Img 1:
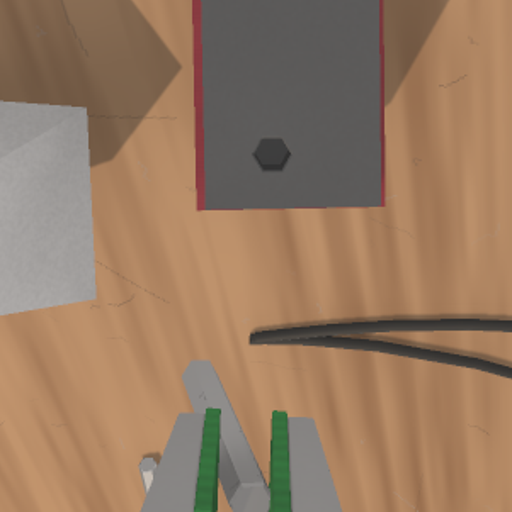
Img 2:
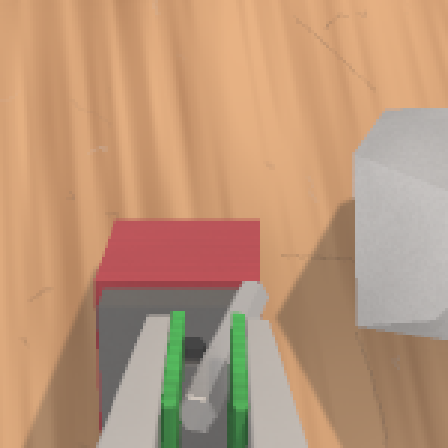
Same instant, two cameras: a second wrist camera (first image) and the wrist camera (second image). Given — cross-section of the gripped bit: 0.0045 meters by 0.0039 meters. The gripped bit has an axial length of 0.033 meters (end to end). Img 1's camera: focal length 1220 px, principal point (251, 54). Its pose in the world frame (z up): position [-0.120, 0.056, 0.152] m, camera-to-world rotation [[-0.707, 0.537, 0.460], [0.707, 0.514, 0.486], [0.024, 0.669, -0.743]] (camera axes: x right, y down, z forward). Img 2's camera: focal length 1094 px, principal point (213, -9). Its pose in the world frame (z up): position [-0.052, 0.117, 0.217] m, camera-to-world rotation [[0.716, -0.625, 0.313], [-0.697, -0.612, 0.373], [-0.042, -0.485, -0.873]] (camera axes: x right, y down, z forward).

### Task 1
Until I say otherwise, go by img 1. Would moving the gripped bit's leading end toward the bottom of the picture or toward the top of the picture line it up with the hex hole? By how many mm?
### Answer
22.7 mm up
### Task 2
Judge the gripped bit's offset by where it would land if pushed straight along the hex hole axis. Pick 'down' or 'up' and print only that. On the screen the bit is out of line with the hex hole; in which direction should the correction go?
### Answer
up
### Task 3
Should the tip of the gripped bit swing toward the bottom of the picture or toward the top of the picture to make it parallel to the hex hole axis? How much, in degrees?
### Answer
2 degrees down
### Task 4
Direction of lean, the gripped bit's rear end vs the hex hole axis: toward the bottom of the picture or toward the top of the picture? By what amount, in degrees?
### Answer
2 degrees down
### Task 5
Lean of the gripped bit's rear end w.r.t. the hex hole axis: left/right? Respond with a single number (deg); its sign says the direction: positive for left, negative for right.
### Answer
-10
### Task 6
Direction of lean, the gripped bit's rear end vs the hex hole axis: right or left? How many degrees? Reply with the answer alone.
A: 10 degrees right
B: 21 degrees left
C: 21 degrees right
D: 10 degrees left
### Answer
A
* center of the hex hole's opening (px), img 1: (272, 154)
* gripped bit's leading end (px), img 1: (199, 375)
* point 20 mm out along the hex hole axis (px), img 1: (277, 178)
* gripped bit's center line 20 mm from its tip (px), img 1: (227, 444)
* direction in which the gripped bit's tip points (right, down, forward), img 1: [-0.19, -0.11, 0.98]
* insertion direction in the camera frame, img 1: [-0.02, -0.07, 1.00]
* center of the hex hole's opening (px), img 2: (192, 351)
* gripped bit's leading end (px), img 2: (252, 294)
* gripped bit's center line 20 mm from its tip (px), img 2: (222, 359)
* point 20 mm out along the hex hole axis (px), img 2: (184, 417)
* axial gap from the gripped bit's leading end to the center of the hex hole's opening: 27.7 mm
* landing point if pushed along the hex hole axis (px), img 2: (253, 219)
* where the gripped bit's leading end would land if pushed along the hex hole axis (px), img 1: (204, 310)
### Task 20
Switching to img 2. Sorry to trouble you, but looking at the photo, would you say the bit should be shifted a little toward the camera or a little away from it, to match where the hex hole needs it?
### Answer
away
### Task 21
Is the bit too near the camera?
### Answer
Yes
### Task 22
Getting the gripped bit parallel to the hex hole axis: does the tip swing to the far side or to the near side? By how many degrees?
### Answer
1 degree to the near side
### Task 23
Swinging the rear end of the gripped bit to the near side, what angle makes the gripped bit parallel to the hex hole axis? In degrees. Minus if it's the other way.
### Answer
-1
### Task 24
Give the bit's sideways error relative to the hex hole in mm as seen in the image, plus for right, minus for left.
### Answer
+8.2 mm
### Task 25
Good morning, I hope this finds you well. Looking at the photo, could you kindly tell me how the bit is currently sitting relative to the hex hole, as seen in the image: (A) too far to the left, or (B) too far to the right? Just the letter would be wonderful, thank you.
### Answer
B
